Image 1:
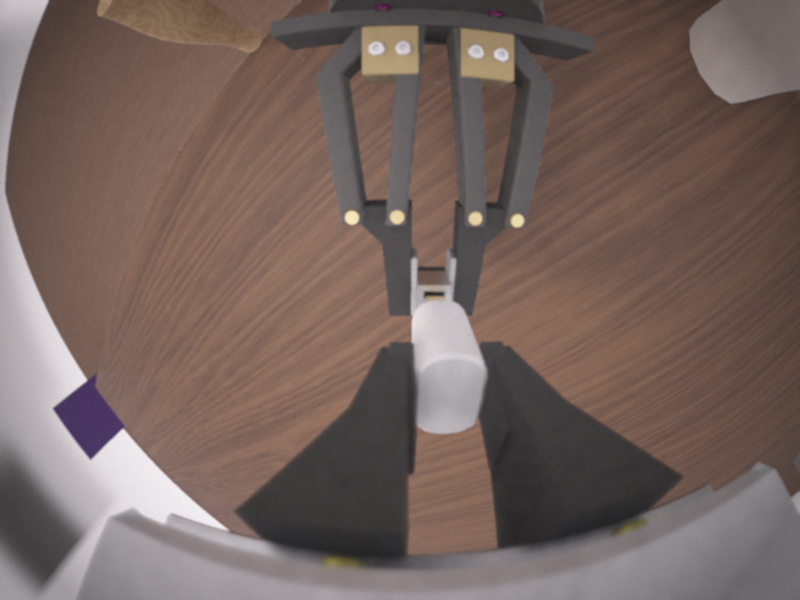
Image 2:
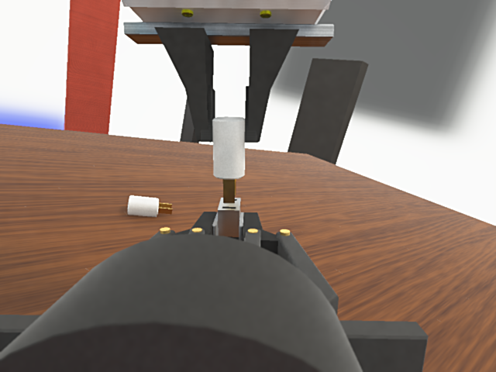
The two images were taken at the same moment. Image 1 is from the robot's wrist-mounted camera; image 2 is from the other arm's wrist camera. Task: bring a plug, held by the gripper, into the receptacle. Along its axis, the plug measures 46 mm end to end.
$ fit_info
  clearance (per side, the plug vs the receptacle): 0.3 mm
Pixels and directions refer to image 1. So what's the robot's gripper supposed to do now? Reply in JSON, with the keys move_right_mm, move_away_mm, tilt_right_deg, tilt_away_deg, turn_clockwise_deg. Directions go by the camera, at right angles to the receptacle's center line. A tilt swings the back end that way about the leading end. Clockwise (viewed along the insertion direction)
{"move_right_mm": 0.0, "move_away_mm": 0.0, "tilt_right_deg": 0, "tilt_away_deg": 0, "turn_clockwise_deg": 0}
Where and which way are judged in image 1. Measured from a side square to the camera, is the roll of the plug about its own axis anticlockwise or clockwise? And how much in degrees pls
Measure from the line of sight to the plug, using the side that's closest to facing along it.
12° clockwise
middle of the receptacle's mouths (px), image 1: [433, 311]
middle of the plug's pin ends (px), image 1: [434, 314]
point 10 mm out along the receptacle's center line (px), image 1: [436, 324]
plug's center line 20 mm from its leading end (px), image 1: [439, 343]
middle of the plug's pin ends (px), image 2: [229, 199]
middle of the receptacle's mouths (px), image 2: [229, 203]
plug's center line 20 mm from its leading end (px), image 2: [229, 165]
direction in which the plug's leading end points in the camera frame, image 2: [-0.01, 0.95, 0.30]
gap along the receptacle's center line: 2.7 mm
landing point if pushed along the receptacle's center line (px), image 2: [229, 203]
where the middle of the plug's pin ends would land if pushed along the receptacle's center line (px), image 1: [433, 311]
